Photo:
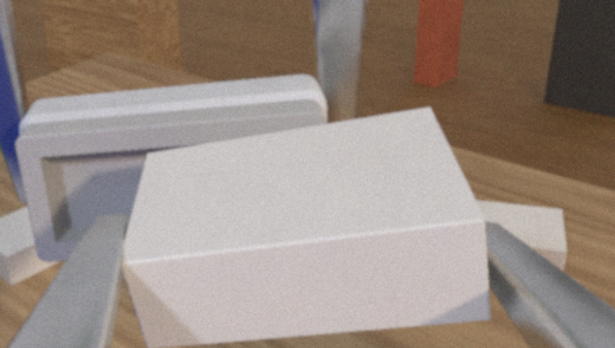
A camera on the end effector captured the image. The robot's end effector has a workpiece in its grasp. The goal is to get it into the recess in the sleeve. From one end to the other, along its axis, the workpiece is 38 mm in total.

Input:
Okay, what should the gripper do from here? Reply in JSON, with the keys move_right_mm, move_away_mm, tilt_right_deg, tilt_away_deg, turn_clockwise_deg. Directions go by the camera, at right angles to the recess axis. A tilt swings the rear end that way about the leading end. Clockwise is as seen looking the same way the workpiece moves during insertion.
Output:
{"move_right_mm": -24.8, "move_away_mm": 9.5, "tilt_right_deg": 3, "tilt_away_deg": -5, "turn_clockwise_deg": 7}

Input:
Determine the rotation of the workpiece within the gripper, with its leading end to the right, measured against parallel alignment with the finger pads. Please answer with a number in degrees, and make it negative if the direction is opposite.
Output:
4

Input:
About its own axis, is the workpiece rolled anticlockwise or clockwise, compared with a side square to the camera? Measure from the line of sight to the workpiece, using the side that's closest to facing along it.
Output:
anticlockwise

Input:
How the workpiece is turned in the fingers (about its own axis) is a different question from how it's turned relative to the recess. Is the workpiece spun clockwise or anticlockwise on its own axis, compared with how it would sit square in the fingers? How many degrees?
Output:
anticlockwise, 13°

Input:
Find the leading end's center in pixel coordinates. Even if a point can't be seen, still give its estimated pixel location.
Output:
[288, 171]

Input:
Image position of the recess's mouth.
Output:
[171, 192]

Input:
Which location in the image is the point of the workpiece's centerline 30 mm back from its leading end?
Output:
[296, 260]

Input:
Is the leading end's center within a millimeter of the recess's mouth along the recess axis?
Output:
no

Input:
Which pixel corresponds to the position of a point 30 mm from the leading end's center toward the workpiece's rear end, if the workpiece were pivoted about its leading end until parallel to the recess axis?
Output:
[307, 246]

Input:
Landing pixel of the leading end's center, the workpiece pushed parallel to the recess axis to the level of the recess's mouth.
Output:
[283, 148]

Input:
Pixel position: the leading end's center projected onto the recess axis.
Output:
[168, 217]
